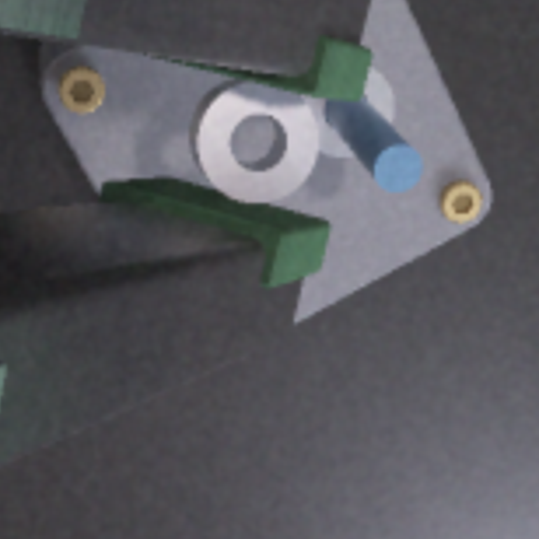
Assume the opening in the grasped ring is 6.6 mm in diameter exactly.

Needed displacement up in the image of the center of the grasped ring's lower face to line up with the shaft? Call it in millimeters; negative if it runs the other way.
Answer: -6.2
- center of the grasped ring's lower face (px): (247, 134)
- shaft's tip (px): (398, 169)
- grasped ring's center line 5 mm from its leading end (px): (255, 140)
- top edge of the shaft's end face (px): (398, 145)
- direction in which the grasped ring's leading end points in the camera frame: [-0.24, -0.12, 0.96]
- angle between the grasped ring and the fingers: 30 degrees
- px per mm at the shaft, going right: 7.9
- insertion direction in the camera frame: [-0.23, -0.29, 0.93]
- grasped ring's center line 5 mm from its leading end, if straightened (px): (254, 147)
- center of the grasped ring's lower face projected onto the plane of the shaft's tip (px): (245, 131)
